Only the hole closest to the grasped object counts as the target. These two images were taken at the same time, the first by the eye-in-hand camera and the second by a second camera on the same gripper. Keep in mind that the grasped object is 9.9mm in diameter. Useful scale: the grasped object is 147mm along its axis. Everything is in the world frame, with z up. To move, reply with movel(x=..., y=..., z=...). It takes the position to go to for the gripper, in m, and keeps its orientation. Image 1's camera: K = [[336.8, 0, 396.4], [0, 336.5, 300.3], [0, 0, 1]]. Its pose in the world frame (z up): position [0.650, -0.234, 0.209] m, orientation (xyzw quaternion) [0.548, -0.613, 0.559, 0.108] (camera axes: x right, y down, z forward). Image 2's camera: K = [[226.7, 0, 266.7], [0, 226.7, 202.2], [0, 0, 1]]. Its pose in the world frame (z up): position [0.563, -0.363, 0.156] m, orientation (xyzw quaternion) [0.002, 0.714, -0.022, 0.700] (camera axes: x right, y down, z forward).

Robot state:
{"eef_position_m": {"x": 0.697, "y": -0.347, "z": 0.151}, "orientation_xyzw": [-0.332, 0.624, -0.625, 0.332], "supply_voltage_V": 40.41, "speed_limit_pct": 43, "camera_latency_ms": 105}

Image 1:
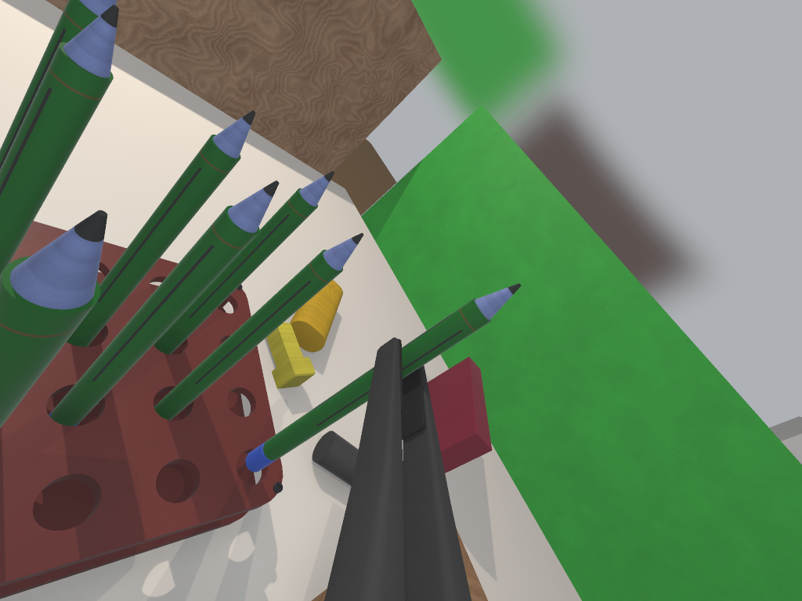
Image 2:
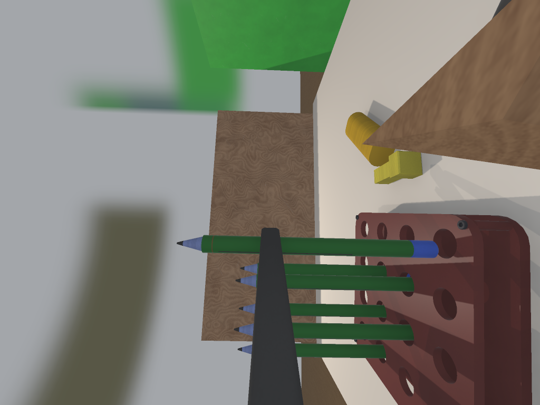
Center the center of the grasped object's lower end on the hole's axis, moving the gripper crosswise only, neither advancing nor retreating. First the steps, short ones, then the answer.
Now at {"x": 0.697, "y": -0.347, "z": 0.151}
Move by {"x": 0.000, "y": -0.004, "z": 0.000}
x: 0.697 + 0.000 = 0.697
y: -0.347 - 0.004 = -0.351
z: 0.151 + 0.000 = 0.151
So: movel(x=0.697, y=-0.351, z=0.151)
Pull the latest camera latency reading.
105 ms
